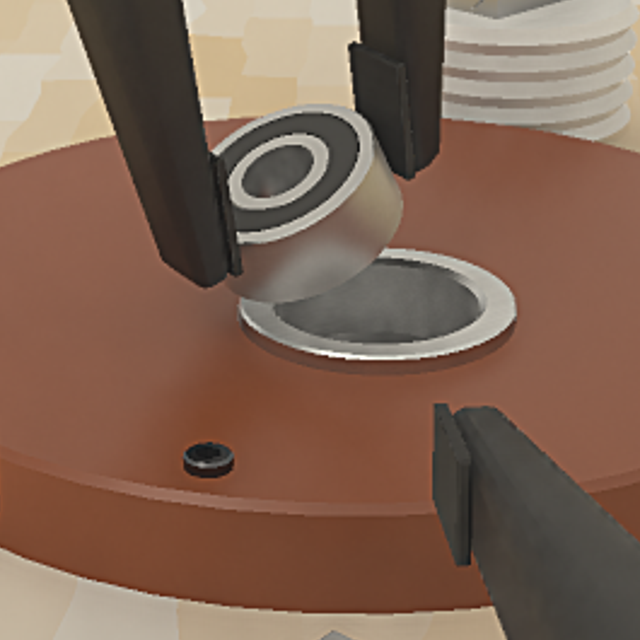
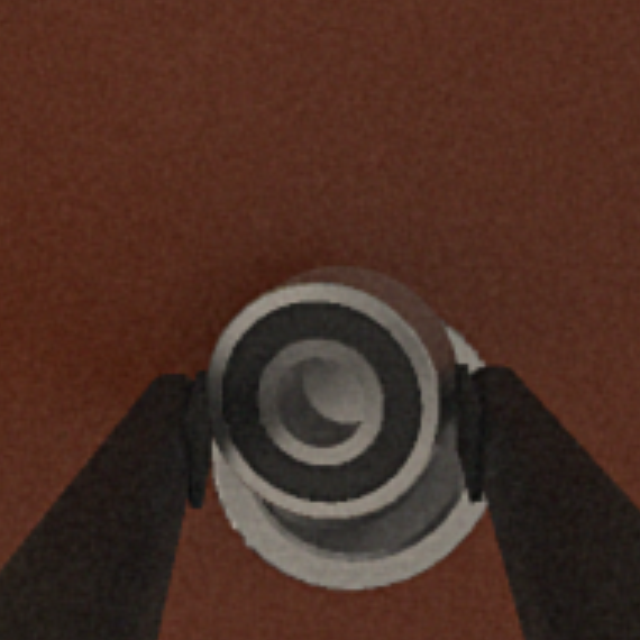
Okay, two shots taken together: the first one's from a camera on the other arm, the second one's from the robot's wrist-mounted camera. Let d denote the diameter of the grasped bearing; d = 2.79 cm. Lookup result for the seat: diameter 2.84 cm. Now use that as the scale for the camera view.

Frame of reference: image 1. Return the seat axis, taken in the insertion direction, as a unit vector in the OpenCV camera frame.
[0.05, 0.90, 0.44]
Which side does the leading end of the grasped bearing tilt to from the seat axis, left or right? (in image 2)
right
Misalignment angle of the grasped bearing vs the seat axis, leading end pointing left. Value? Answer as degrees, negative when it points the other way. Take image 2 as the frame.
-28
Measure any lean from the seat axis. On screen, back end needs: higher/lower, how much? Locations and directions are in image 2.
Higher, 2°
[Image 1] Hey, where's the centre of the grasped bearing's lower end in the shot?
[307, 230]
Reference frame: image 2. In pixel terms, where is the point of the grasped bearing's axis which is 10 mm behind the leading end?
[323, 399]
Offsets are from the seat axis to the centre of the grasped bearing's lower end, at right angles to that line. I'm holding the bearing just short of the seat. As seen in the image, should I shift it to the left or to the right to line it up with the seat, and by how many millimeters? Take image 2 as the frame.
To the right, 4.2 mm
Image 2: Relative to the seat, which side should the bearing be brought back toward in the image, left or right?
Right
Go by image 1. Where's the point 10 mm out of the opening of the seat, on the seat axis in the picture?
[377, 231]
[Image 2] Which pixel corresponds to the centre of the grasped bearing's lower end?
[344, 380]
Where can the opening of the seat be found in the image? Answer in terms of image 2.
[361, 447]
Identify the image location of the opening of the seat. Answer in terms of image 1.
[376, 298]
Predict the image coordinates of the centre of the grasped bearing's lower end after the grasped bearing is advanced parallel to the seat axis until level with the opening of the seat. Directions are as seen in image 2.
[330, 368]
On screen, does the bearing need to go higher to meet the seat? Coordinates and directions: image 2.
No
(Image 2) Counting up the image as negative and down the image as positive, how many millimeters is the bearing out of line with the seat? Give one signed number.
-10.4 mm
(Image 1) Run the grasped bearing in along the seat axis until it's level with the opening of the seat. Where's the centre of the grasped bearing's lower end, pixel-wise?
[307, 281]
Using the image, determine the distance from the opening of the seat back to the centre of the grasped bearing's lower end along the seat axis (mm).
7.7 mm
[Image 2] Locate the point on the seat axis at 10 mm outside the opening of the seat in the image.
[382, 467]
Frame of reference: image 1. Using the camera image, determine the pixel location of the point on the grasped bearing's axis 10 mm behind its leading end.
[281, 179]
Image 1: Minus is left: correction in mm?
9.6 mm
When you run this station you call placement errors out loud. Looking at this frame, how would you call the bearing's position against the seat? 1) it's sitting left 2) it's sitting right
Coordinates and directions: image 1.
1
